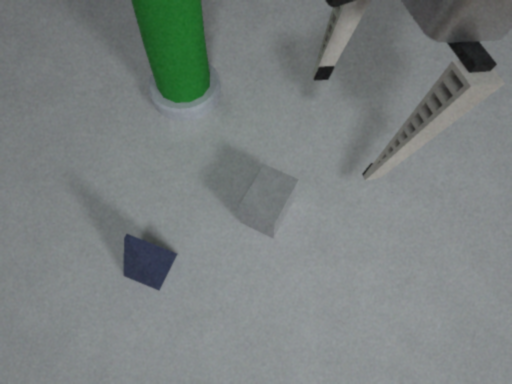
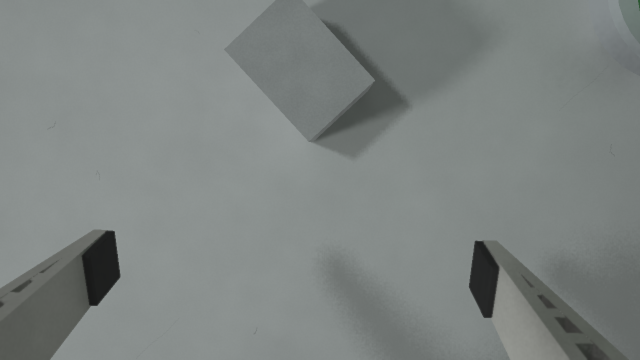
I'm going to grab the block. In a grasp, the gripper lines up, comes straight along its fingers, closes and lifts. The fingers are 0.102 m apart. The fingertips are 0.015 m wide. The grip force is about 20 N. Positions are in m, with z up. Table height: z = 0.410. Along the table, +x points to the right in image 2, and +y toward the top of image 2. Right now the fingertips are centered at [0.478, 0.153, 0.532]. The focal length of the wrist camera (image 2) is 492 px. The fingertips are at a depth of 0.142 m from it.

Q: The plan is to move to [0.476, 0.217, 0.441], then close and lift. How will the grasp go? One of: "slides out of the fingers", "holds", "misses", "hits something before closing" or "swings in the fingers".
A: holds
